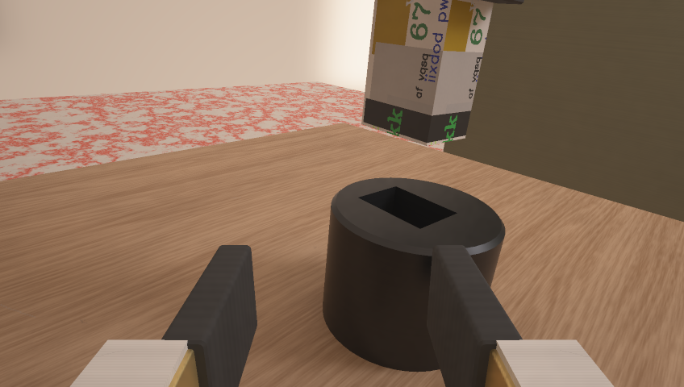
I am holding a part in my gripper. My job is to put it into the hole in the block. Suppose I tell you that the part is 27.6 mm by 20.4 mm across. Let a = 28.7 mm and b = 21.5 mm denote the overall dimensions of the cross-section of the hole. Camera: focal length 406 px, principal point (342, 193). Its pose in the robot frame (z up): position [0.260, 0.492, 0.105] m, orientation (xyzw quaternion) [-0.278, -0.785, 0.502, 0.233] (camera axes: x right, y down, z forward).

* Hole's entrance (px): (406, 205)
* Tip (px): (412, 131)
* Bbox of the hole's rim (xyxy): [357, 186, 457, 228]
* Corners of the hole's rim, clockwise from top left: (357, 197), (395, 186), (457, 213), (420, 228)
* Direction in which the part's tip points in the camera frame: [-0.09, 0.92, 0.39]
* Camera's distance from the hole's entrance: 14.8 cm
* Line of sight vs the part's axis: 77°
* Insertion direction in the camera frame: [-0.09, 0.92, 0.39]
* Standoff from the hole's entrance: 27 mm
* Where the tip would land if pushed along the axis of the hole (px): (400, 205)
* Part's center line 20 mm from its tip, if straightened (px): (422, 68)

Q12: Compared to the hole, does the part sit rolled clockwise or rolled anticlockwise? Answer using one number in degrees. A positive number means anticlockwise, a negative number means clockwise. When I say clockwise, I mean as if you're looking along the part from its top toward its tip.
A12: -1

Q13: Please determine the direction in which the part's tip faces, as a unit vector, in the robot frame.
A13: [0.00, 0.00, -1.00]

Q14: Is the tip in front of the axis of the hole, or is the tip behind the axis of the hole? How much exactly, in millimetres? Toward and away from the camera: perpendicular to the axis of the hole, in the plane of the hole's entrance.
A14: In front, 1 mm

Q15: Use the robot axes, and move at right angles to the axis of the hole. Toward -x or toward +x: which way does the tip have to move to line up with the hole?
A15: -x

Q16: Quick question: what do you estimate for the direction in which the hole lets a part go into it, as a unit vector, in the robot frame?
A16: [0.00, 0.00, -1.00]

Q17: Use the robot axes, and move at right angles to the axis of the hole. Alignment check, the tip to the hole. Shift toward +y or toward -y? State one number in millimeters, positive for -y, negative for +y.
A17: -1
